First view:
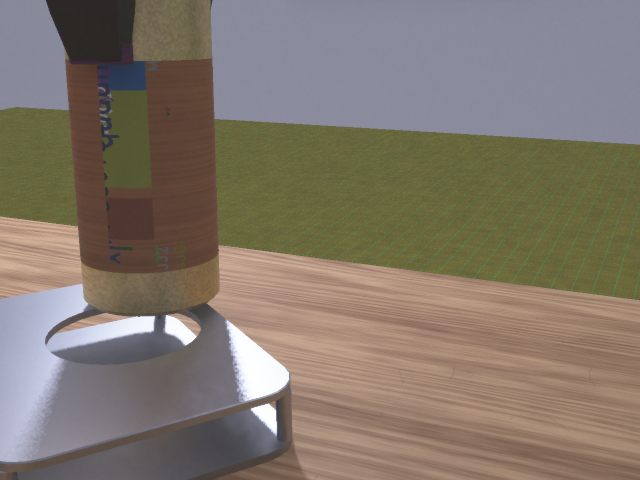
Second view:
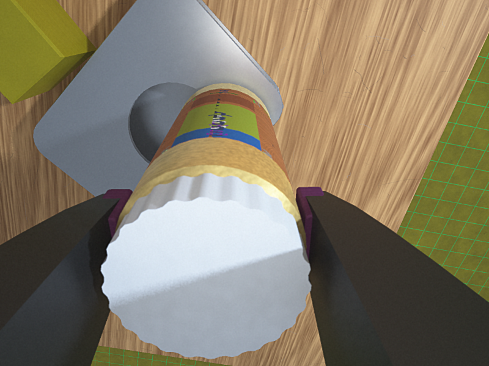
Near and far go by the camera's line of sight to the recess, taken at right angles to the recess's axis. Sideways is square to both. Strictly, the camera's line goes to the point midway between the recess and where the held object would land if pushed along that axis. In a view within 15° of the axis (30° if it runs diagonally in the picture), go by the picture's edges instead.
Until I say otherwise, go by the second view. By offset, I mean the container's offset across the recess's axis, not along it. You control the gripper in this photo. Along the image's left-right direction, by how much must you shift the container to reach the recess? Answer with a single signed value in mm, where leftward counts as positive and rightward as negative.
+24.5 mm
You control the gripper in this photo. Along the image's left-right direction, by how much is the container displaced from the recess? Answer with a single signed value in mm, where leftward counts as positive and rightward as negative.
-24.5 mm
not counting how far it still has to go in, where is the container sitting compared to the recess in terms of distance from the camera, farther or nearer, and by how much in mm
nearer, 15.1 mm
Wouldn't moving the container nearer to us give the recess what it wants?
No
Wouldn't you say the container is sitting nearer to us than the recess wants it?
Yes
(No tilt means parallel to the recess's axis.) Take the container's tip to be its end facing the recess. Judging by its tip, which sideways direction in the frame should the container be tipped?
Right
